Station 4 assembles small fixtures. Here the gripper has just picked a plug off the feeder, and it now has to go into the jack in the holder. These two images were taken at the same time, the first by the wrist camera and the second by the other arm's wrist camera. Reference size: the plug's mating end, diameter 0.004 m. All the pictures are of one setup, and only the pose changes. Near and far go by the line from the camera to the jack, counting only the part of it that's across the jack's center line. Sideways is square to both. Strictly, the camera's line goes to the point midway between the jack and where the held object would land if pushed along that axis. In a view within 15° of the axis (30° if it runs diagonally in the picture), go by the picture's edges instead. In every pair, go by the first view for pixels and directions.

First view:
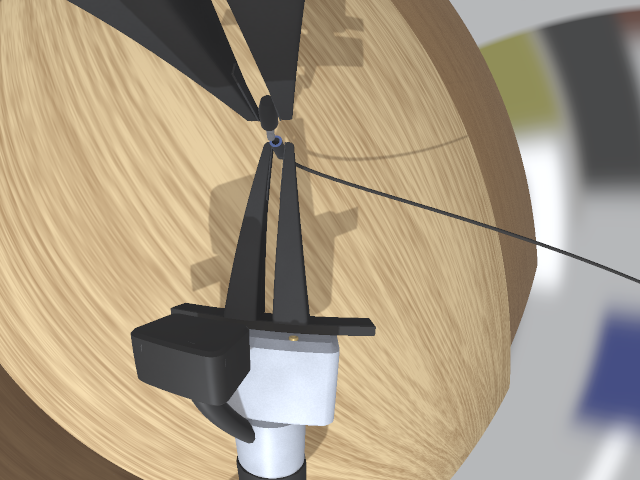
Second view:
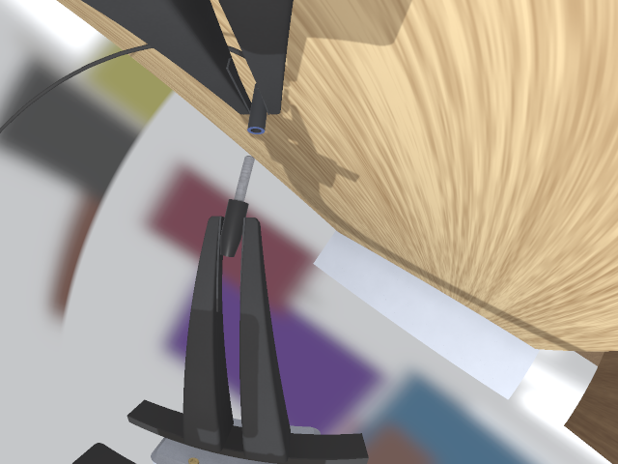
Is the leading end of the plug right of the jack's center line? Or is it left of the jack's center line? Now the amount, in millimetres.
1.5 mm left
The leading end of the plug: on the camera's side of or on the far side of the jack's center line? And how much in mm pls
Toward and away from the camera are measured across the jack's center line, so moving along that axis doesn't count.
3.1 mm to the camera's side
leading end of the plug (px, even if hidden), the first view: (271, 137)
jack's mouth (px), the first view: (275, 141)
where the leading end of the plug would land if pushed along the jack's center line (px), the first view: (275, 146)
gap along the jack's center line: 12.9 mm

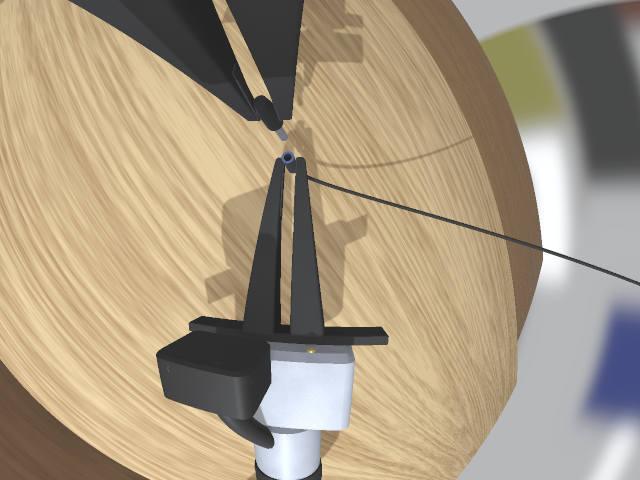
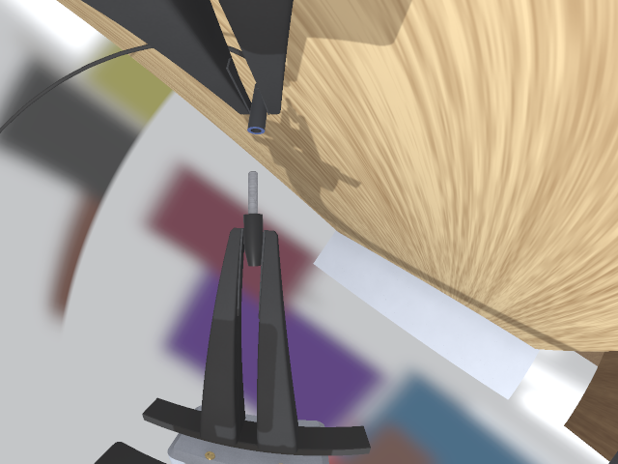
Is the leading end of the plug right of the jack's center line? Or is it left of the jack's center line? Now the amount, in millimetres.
2.7 mm right
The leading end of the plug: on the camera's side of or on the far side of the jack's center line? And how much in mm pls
4.5 mm to the far side
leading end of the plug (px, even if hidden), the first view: (284, 138)
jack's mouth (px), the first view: (287, 157)
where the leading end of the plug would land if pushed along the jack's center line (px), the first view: (289, 148)
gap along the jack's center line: 16.6 mm

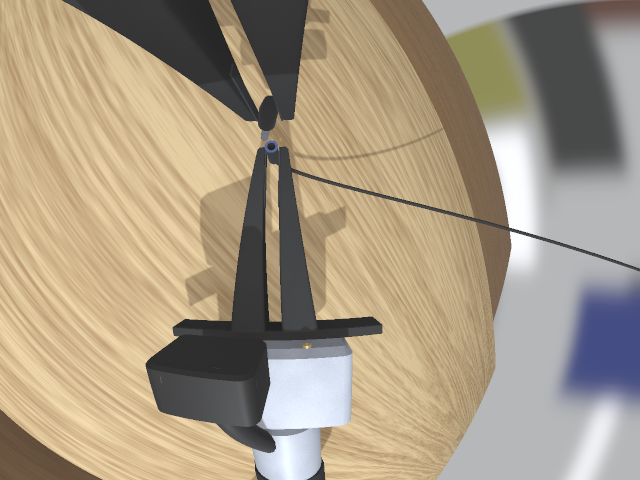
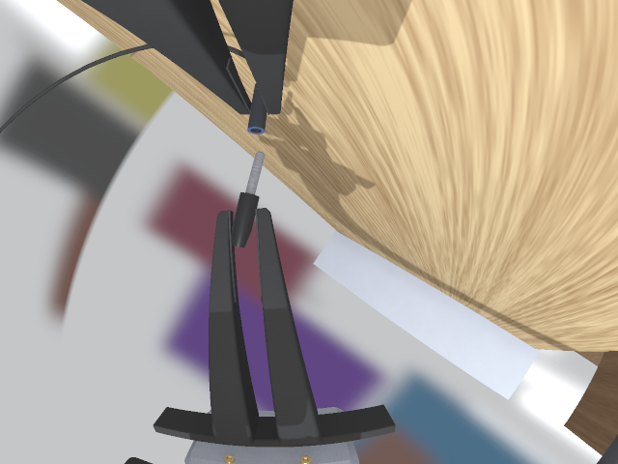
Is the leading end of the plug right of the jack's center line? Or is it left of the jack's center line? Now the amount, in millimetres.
2.3 mm left
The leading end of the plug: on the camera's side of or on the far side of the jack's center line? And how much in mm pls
2.2 mm to the far side
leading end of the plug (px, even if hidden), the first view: (264, 137)
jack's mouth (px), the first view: (271, 146)
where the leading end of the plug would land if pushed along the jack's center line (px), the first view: (266, 144)
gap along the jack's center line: 9.4 mm

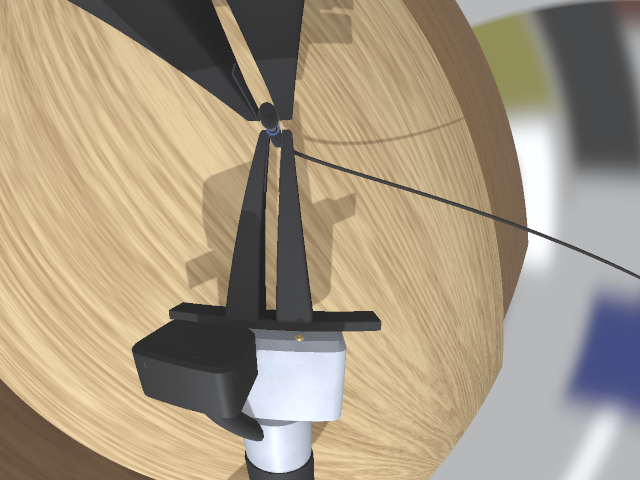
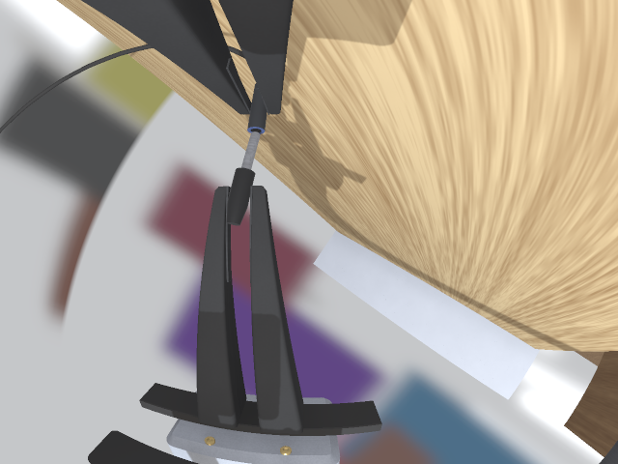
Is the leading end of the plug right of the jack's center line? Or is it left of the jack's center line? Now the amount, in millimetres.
0.1 mm left
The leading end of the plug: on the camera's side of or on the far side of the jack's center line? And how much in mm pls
0.1 mm to the far side
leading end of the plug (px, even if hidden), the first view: (272, 128)
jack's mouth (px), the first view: (273, 129)
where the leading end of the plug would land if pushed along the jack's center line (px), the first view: (272, 129)
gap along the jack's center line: 1.3 mm
